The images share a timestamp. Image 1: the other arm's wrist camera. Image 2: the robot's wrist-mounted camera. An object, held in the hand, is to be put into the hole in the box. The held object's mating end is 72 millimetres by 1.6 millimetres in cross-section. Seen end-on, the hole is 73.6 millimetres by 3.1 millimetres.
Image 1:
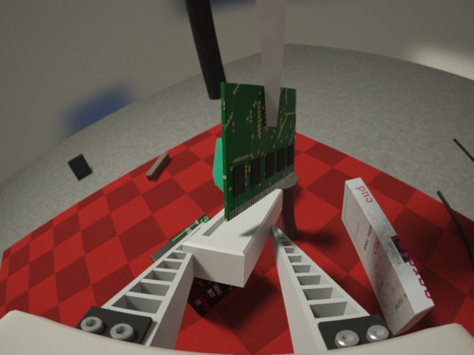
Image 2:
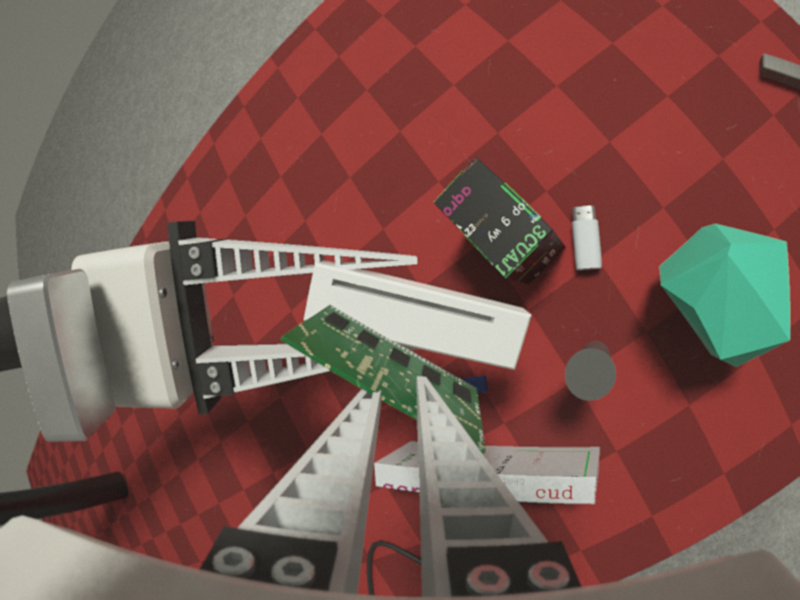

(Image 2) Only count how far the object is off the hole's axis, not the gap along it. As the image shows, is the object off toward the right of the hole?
No

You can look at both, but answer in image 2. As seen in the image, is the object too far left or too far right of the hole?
Too far left

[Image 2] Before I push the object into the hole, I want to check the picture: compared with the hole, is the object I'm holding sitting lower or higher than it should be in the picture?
lower

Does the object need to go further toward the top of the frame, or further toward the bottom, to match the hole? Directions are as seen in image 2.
Further toward the top

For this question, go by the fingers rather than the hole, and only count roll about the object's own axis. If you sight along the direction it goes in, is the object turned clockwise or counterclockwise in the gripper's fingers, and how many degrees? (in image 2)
Clockwise, 27 degrees

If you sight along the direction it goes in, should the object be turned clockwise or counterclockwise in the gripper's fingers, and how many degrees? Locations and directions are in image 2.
Counterclockwise, 27 degrees

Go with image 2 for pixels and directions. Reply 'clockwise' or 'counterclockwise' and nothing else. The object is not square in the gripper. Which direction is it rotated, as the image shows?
clockwise

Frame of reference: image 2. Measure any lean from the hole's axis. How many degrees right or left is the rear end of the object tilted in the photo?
5° left.

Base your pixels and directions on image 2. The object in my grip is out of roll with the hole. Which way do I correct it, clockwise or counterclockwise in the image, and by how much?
Counterclockwise, by 16°.

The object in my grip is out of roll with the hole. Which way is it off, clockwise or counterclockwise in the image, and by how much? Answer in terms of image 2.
Clockwise, by 16°.

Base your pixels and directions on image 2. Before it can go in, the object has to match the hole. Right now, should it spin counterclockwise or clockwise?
counterclockwise
